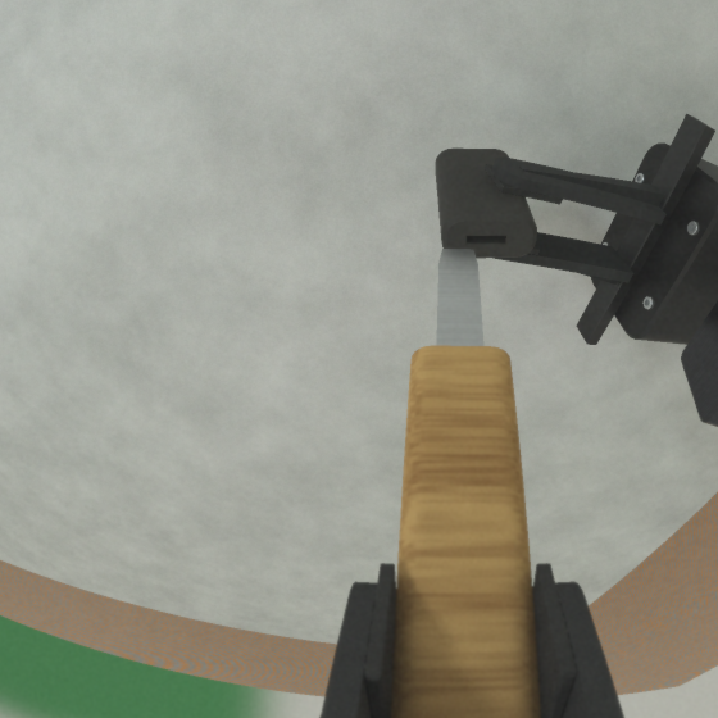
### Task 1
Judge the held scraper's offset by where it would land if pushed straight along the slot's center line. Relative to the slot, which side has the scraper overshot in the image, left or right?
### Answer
Left

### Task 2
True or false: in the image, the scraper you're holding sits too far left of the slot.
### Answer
True

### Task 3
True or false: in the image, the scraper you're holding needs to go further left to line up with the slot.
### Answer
False

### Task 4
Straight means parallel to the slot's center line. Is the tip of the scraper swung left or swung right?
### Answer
It's swung right.

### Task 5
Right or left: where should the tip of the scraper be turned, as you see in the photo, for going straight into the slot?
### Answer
left

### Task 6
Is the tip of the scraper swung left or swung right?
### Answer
It's swung right.
